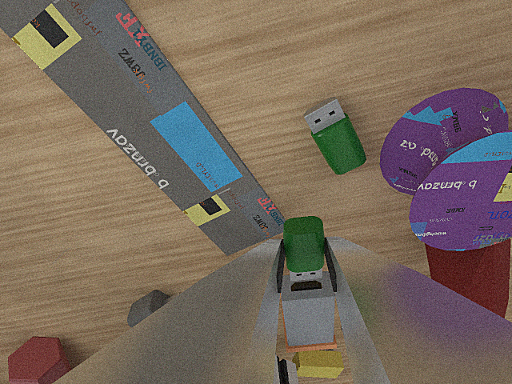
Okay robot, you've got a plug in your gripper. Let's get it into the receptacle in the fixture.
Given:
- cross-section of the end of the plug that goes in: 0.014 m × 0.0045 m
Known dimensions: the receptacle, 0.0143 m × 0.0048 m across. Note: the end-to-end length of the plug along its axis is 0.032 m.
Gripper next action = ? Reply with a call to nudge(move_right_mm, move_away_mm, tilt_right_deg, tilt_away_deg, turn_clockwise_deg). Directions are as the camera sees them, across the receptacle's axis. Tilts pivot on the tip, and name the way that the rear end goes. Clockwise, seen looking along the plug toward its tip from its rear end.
nudge(0.0, 0.1, -1, 0, 0)
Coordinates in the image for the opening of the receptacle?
[306, 285]
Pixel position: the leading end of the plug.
[305, 275]
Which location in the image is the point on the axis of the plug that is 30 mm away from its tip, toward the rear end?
[303, 228]
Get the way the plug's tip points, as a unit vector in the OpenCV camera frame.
[0.12, 0.77, 0.62]
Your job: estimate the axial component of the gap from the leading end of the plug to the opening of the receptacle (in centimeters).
0.75 cm
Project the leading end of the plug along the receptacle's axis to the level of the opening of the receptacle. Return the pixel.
[306, 285]
